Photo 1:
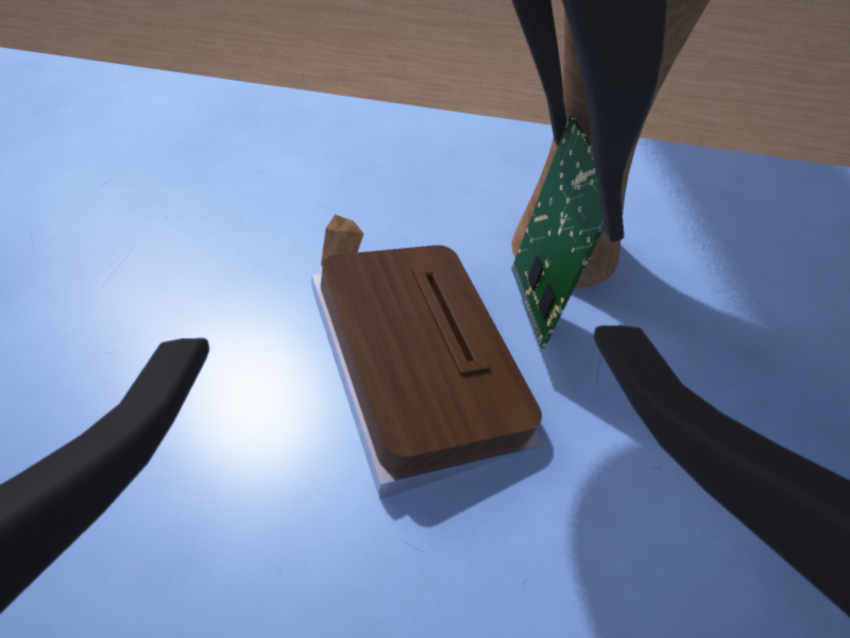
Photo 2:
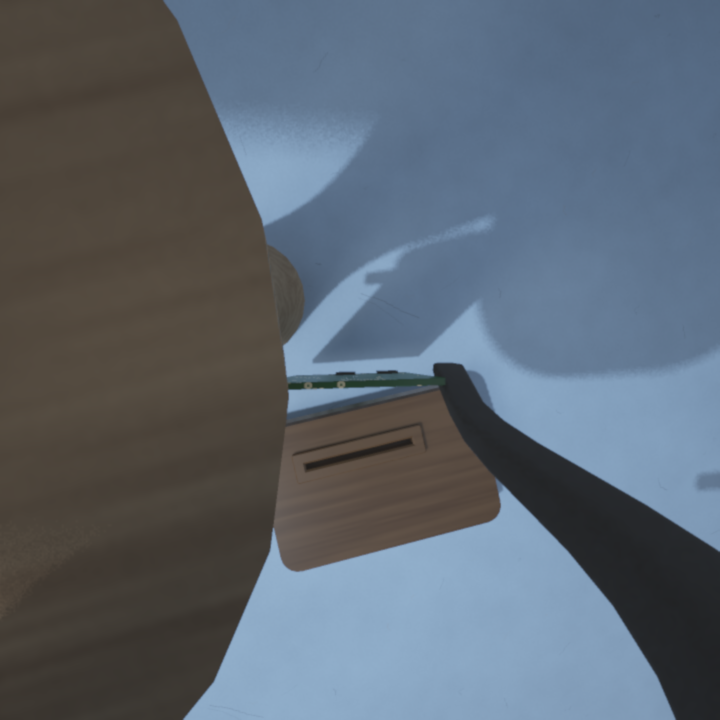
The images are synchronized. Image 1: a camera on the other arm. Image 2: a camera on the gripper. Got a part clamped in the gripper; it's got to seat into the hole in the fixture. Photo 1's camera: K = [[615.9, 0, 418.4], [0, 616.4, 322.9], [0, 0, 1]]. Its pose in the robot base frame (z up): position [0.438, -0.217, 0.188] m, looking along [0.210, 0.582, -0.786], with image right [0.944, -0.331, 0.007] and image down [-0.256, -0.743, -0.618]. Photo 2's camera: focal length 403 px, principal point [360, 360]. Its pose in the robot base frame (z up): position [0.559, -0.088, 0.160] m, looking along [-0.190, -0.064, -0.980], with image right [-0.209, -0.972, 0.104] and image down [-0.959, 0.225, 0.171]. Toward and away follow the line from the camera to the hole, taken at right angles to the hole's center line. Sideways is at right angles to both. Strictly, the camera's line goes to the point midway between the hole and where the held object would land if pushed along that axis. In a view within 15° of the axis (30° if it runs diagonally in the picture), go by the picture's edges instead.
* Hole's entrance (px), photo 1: [449, 314]
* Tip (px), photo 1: [526, 306]
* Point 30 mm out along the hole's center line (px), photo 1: [470, 252]
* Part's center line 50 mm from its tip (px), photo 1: [575, 194]
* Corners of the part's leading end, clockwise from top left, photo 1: [511, 269], [514, 269], [544, 348], [540, 348]
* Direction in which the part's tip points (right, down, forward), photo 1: [-0.18, 0.68, 0.71]
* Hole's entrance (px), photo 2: [359, 454]
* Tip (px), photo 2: [349, 375]
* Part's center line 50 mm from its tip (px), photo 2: [350, 381]
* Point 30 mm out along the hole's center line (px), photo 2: [365, 475]
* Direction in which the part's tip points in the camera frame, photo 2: [-0.03, 0.01, 1.00]
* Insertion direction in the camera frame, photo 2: [-0.06, 0.02, 1.00]
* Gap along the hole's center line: 1.9 mm
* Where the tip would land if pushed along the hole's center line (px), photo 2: [349, 375]
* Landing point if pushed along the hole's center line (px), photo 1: [525, 310]

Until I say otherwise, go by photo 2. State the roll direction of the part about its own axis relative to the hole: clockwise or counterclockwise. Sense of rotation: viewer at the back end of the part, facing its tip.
Clockwise

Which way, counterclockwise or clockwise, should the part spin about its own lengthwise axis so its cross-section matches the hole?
Counterclockwise

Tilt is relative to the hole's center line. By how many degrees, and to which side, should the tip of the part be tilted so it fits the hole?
2° to the left

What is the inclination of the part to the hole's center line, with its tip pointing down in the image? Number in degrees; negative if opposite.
0

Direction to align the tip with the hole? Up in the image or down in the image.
Down

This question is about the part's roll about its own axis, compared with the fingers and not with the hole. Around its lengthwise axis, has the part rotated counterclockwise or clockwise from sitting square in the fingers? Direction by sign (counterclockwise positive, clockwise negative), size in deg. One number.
0

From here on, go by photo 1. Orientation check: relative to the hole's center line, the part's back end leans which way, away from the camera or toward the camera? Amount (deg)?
Away, 2 deg

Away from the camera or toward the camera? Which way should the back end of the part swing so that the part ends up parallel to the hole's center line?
Toward

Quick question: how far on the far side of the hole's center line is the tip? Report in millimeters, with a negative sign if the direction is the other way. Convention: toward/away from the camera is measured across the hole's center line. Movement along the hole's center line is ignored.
16.8

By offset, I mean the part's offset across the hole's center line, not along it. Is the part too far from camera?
Yes
